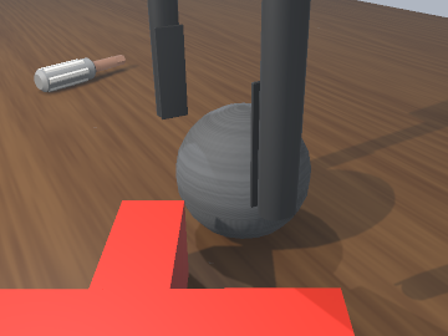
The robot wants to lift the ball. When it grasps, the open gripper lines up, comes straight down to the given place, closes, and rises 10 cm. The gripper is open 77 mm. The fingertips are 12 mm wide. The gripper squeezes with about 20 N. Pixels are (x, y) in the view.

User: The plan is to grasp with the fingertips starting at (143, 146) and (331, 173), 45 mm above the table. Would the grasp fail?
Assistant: Yes
